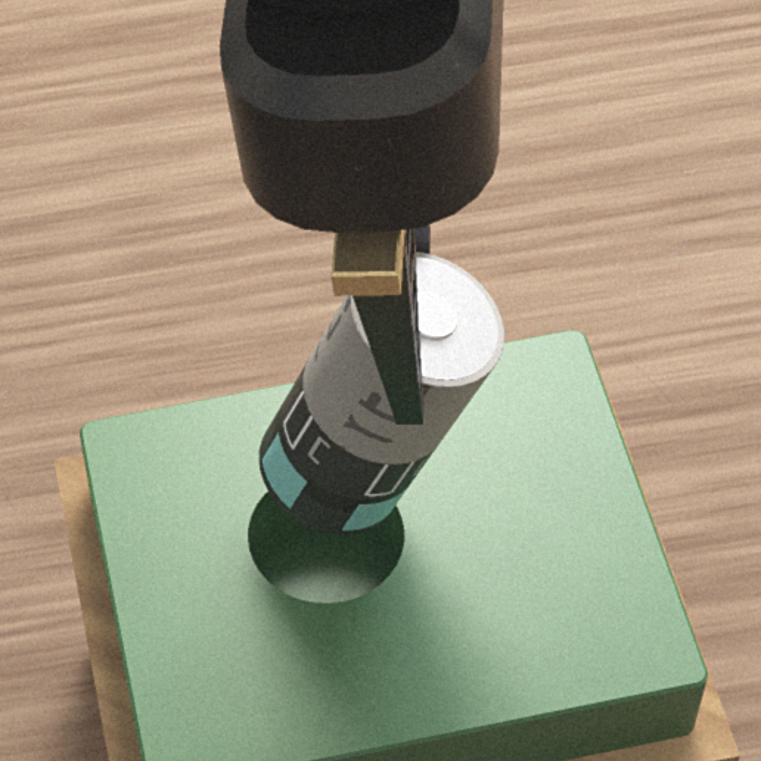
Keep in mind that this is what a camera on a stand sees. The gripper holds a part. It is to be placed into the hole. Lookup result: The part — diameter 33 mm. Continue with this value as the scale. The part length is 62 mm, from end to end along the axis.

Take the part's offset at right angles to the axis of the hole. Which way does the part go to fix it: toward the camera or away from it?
Toward the camera, 7.1 mm.
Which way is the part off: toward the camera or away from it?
Away from the camera, 7.1 mm.
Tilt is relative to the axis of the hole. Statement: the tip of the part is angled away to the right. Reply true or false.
false
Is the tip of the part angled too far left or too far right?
Too far left
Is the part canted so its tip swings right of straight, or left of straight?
Left
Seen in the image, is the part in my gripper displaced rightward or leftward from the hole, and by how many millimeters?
Rightward, 0.9 mm
